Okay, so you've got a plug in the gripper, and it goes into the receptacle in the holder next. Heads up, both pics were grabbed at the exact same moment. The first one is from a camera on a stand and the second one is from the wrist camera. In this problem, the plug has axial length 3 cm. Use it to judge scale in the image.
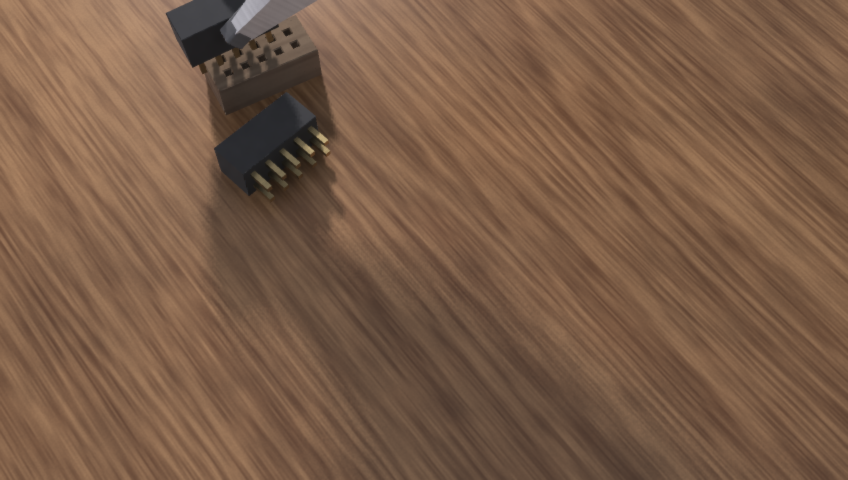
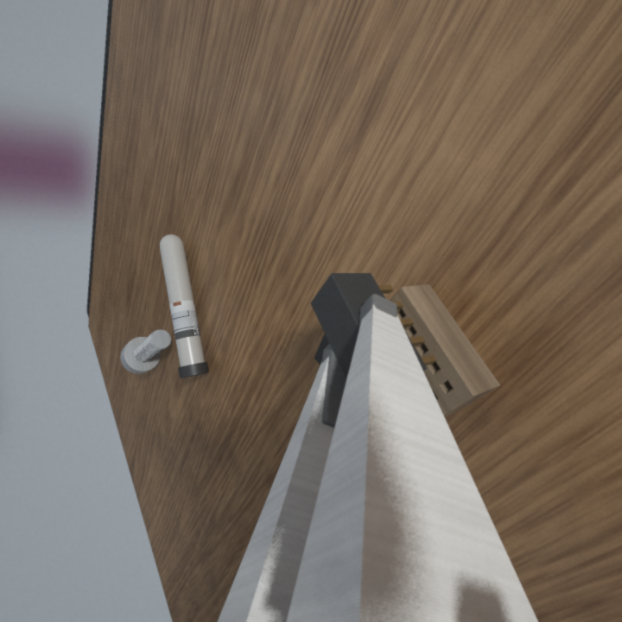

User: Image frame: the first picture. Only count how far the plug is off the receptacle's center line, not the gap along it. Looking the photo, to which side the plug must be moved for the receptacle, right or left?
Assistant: Right

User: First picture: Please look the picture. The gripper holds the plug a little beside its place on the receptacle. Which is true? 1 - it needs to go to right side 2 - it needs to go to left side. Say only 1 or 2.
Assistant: 1

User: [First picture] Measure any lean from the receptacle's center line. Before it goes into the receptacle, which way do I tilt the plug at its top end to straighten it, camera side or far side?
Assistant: Far side

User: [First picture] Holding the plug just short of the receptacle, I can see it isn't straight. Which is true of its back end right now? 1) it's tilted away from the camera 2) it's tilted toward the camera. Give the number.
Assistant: 2

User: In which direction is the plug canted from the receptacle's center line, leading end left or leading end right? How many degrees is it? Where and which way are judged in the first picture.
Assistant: right, 3.0 degrees

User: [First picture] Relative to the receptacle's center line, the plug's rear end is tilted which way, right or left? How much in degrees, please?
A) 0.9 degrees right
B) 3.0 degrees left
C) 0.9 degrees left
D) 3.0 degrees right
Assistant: B
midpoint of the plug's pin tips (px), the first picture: (233, 49)
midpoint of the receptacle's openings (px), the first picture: (258, 52)
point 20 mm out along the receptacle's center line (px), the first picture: (251, 21)
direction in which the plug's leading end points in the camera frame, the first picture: [0.07, 0.46, 0.89]
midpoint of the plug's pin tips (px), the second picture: (404, 328)
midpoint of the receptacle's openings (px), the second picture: (415, 354)
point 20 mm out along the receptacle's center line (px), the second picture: (379, 363)
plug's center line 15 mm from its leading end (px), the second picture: (375, 332)
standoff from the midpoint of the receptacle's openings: 2.9 mm
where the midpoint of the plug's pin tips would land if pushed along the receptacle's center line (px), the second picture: (409, 327)
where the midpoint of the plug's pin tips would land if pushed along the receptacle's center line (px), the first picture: (234, 53)

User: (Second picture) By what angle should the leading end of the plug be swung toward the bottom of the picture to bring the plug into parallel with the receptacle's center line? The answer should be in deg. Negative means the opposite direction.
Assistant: -2.6

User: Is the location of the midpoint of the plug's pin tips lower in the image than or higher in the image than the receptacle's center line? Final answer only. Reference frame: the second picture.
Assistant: higher
